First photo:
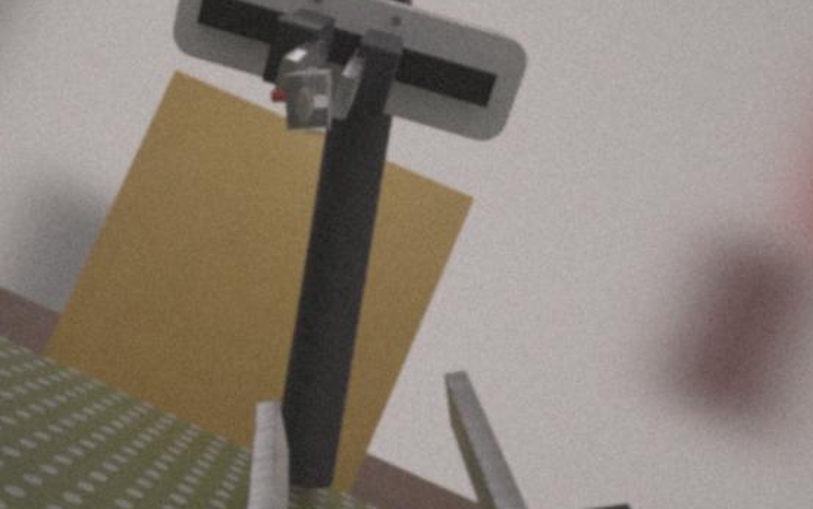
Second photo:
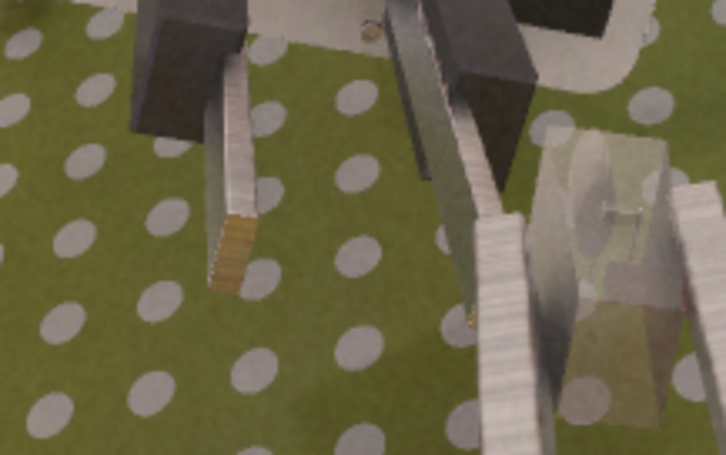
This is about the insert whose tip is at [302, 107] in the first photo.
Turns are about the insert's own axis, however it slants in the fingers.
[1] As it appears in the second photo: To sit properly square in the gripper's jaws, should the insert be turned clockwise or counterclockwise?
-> counterclockwise
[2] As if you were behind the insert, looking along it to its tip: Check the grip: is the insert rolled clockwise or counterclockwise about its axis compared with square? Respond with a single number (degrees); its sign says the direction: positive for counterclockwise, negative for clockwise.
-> -18
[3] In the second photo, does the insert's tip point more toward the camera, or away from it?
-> away
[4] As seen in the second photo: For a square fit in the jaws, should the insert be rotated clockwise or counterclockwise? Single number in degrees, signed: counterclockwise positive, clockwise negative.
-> +18
